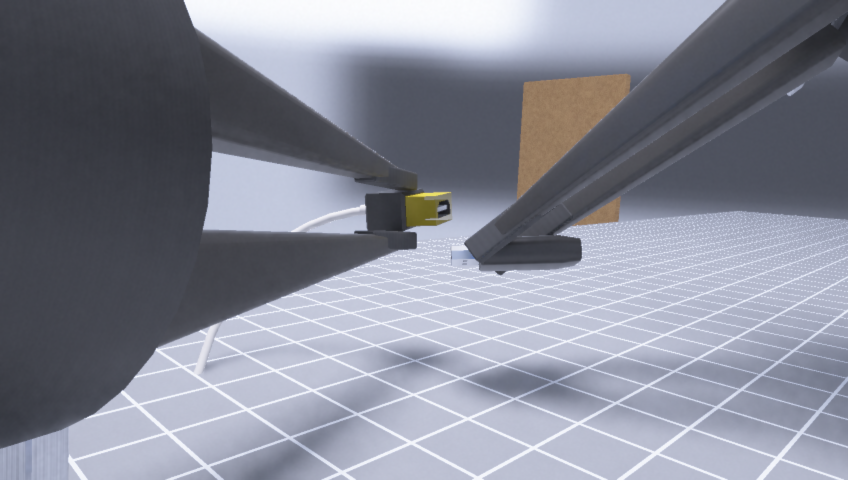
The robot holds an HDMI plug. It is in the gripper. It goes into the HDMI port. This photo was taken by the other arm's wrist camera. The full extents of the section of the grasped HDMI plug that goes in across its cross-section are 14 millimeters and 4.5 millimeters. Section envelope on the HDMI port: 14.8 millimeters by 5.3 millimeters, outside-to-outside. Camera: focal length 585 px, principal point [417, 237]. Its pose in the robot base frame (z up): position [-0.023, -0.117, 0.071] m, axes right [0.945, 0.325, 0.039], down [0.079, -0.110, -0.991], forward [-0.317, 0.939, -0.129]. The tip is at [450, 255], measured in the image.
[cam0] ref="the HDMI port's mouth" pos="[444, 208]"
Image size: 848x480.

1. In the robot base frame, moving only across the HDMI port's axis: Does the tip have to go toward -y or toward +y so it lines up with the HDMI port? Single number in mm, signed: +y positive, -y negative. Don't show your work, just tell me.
11.3
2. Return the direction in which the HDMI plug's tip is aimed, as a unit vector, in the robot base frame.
[-0.96, -0.27, -0.08]
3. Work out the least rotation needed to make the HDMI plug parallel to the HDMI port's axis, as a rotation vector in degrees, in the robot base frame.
[1, 0, -16]
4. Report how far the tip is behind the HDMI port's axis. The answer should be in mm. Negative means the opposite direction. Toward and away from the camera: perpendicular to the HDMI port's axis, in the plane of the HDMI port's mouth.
-9.9
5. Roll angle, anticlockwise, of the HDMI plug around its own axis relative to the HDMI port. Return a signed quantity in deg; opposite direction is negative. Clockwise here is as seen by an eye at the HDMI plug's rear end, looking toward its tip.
-19
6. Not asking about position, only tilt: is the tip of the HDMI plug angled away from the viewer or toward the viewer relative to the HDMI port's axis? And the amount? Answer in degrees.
16° toward
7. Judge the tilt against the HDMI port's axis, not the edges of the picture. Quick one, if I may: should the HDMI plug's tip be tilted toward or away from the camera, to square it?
Away
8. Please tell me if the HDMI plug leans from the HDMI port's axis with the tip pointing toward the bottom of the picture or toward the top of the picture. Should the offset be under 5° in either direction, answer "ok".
ok
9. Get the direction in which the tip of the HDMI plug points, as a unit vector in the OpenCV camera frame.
[-1.00, 0.03, 0.06]
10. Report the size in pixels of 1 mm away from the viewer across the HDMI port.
0.9
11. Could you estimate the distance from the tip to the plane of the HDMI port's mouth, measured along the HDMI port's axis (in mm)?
5.0
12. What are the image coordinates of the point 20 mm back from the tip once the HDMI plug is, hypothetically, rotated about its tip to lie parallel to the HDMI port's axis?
[514, 256]
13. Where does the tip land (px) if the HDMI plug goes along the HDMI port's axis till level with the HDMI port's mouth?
[435, 255]
